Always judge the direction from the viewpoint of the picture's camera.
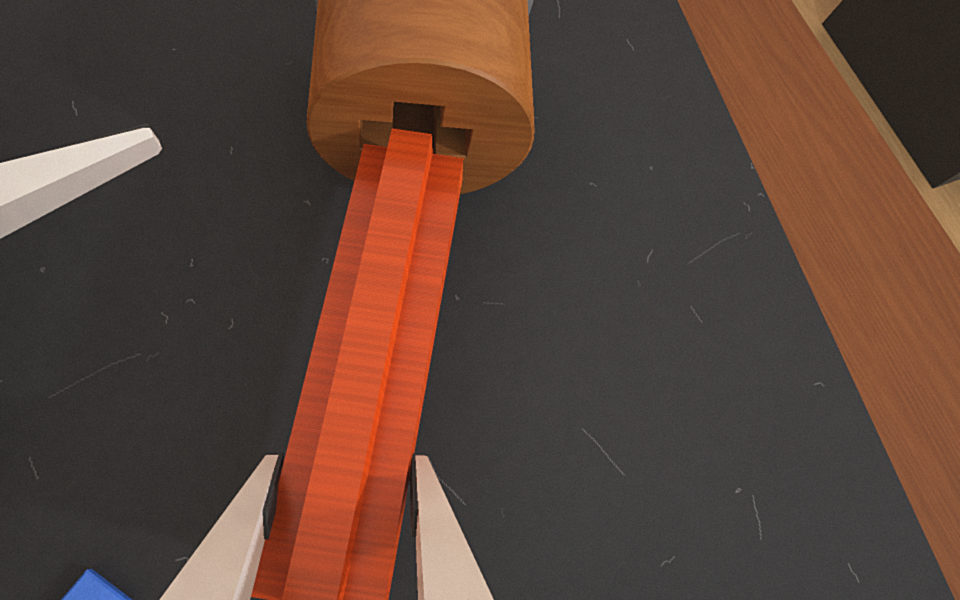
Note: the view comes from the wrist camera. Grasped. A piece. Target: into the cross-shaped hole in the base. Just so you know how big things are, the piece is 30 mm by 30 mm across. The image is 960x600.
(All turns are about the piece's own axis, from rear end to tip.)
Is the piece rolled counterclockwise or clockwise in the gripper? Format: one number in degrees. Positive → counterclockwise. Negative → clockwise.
6
